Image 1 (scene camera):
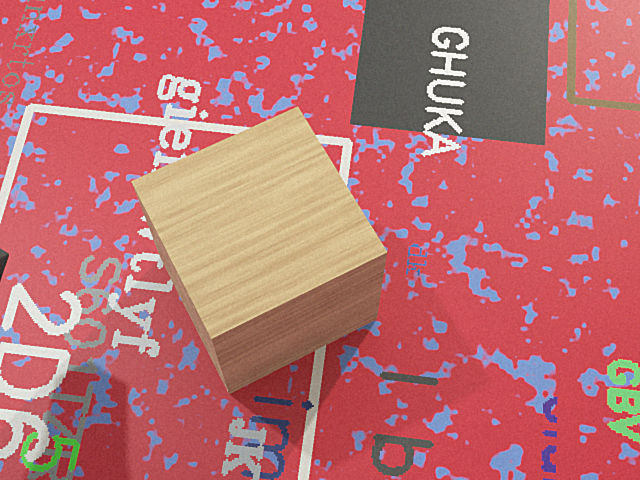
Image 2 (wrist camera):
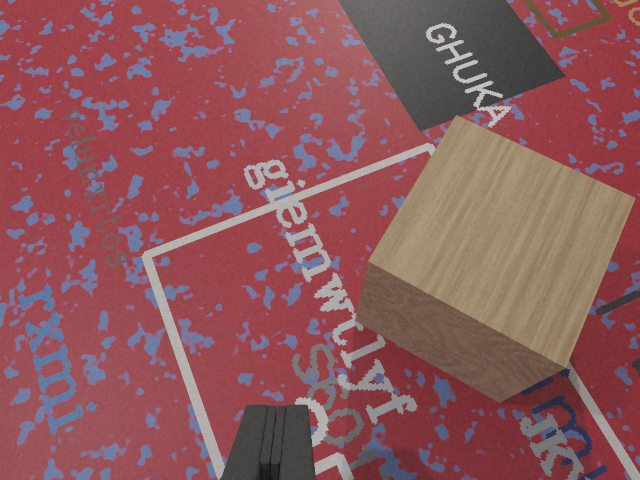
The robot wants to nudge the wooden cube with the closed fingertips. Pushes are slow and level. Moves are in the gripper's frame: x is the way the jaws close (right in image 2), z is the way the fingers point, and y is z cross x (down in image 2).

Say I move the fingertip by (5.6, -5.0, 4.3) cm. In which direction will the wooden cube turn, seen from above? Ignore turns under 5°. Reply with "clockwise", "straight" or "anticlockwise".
clockwise
